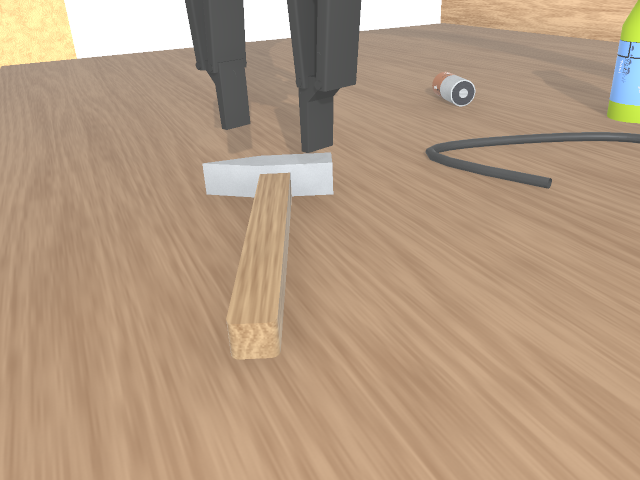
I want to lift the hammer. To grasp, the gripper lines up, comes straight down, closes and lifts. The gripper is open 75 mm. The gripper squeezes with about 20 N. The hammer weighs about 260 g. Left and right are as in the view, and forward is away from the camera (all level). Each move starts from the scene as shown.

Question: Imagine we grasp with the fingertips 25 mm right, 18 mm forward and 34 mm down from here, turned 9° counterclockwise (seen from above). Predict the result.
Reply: It slips out as the fingers close.

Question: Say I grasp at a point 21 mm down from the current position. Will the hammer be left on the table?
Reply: No

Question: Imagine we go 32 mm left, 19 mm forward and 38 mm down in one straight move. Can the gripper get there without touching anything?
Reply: No

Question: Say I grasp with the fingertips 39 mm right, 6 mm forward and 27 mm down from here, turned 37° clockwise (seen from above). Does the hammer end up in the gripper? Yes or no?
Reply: Yes

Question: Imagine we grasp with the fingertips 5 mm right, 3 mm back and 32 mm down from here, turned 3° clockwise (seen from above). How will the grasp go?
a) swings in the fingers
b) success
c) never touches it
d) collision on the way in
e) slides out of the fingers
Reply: b

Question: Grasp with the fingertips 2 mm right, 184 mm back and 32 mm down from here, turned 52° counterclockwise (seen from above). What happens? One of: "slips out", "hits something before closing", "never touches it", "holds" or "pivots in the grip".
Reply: slips out

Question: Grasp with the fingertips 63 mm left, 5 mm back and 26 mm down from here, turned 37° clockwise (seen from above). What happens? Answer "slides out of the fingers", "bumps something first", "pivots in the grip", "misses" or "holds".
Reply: misses

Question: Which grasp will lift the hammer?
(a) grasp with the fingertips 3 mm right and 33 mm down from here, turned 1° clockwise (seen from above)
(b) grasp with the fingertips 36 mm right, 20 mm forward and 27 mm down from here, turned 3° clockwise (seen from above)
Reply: (a)

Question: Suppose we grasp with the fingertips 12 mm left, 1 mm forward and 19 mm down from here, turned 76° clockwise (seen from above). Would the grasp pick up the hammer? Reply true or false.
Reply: true

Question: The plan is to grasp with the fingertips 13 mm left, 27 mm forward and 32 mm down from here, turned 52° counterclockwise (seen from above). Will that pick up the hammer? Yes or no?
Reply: No

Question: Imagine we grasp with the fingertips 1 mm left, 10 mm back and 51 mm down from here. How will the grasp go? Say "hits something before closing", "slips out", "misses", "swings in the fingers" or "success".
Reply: hits something before closing
